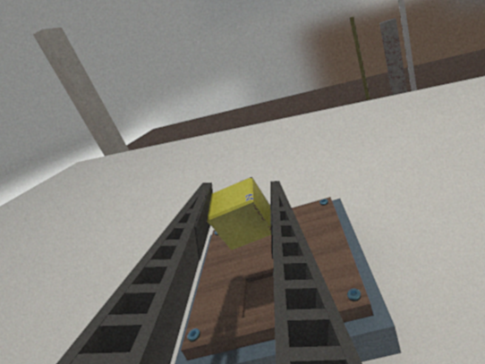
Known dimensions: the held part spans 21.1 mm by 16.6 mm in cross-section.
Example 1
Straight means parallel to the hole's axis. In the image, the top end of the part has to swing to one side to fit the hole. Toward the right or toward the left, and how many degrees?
Toward the right, 10.0°
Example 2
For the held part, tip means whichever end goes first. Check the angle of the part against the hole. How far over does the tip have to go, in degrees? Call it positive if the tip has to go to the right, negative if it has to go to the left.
-10.0°
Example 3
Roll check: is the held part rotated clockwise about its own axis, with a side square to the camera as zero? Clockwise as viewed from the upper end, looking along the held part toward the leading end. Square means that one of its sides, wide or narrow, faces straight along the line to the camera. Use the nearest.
yes
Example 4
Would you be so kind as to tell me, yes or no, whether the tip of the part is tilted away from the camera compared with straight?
Yes
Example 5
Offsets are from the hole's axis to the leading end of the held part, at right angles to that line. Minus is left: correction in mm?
-4 mm
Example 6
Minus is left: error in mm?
4 mm
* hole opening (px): (269, 288)
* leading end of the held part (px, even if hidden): (253, 229)
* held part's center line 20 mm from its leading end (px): (232, 200)
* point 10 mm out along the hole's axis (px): (263, 273)
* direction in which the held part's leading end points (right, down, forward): [0.41, 0.75, 0.52]
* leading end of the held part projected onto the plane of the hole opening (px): (277, 285)
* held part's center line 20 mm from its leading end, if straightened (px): (237, 193)
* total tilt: 12.9°
